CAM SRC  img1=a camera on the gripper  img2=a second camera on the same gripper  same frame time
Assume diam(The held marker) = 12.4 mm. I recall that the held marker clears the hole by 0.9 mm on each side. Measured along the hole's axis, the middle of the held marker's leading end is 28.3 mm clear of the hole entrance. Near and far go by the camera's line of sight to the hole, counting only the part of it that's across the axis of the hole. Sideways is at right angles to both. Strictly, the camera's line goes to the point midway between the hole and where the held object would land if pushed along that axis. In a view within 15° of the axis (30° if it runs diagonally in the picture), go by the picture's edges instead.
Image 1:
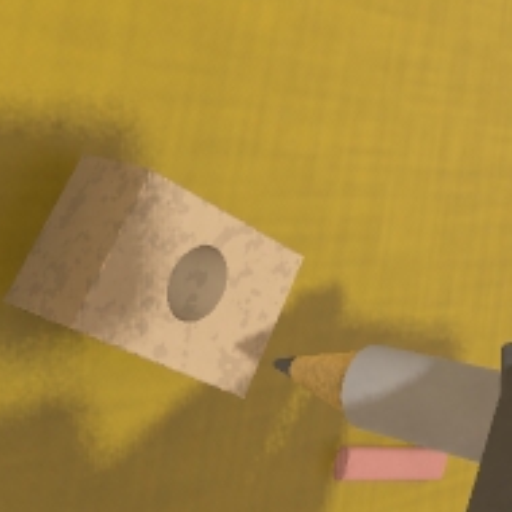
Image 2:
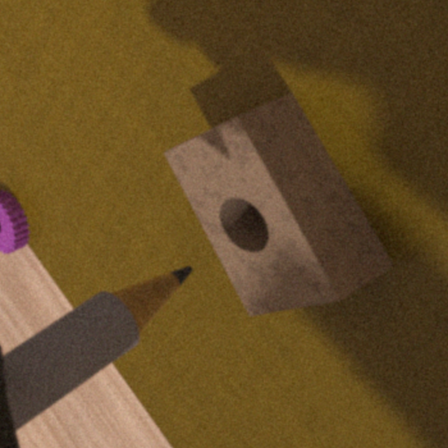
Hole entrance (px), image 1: x=198, y=283
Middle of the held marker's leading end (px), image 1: x=275, y=363
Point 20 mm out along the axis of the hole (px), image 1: x=270, y=306
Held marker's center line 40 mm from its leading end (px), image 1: x=454, y=407
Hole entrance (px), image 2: x=243, y=224
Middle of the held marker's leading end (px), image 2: x=190, y=268
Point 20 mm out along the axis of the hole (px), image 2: x=187, y=254
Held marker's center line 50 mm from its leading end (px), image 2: x=14, y=388
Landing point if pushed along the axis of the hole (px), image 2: x=272, y=224
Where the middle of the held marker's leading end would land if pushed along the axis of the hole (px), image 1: x=170, y=325

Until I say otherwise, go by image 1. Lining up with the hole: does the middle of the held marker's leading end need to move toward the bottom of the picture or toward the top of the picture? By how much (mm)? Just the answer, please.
Up, 8 mm

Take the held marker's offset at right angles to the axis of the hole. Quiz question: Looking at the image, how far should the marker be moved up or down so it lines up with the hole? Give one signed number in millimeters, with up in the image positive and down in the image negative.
+8 mm

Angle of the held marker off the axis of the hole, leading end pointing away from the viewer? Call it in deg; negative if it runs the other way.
5

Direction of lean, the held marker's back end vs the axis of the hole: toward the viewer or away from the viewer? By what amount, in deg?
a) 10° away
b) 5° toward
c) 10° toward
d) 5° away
b

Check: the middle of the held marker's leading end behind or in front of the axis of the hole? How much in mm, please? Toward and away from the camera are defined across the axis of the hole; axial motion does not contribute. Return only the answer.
In front, 2 mm

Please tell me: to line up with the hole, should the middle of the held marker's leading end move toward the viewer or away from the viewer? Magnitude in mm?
Away, 2 mm

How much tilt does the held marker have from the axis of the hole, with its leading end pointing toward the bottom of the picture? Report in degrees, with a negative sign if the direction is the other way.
4

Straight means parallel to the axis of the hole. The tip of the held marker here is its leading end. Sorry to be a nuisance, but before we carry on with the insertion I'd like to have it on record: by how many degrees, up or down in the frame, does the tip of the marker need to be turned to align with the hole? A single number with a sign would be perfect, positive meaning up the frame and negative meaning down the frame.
+4°

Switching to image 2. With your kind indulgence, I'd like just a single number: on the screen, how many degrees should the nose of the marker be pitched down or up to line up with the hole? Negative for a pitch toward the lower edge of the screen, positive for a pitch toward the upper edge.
-4°

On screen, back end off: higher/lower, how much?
Lower, 4°
